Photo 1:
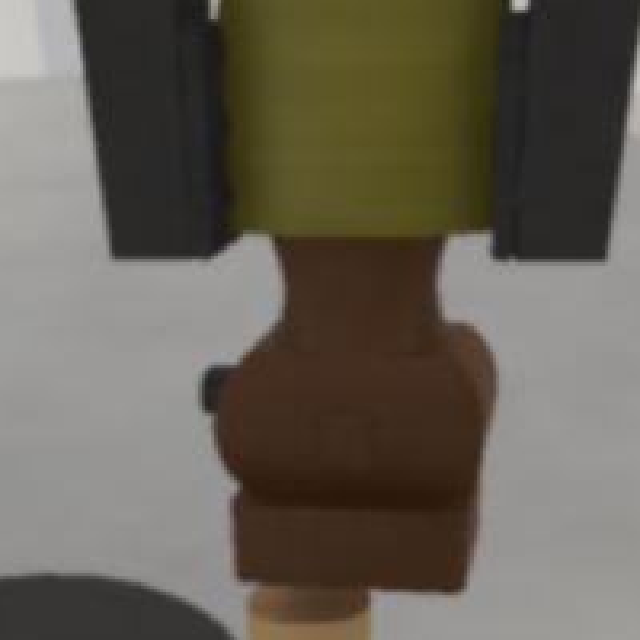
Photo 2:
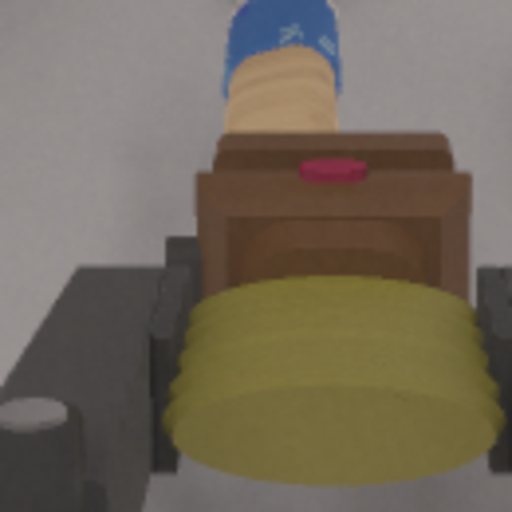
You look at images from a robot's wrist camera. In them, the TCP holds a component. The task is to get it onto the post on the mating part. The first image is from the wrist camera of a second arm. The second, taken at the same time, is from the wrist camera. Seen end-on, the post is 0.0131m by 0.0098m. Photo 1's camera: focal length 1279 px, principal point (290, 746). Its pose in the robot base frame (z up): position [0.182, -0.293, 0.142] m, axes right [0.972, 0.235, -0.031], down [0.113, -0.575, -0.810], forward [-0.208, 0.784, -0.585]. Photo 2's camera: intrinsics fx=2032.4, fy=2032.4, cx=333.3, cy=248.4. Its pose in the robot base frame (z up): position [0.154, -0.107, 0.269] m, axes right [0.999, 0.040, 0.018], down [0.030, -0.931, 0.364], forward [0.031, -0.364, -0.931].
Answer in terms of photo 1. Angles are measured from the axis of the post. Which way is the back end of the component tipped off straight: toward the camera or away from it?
The back end is tipped away from the camera.
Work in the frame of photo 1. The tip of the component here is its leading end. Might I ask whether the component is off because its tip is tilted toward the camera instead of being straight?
Yes
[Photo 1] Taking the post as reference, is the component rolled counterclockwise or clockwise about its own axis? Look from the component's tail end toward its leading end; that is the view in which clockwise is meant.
Clockwise
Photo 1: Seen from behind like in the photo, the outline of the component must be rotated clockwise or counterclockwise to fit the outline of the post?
counterclockwise
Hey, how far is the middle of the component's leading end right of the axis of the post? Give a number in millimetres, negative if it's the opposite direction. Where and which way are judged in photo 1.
5.5
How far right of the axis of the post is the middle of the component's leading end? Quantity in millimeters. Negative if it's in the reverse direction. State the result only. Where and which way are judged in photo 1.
5.5
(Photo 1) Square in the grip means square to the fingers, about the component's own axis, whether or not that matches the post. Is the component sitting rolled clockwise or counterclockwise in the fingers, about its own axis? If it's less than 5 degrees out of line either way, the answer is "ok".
ok
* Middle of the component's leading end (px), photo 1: (361, 553)
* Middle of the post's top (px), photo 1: (308, 599)
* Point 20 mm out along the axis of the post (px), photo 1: (304, 416)
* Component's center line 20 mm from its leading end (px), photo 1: (361, 354)
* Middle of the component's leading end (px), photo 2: (333, 227)
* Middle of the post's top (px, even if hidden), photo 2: (279, 219)
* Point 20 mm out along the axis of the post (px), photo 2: (277, 295)
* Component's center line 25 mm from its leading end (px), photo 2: (333, 302)
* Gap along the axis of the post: 5.2 mm
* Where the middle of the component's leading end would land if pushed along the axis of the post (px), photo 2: (332, 208)
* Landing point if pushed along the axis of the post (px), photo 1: (361, 598)
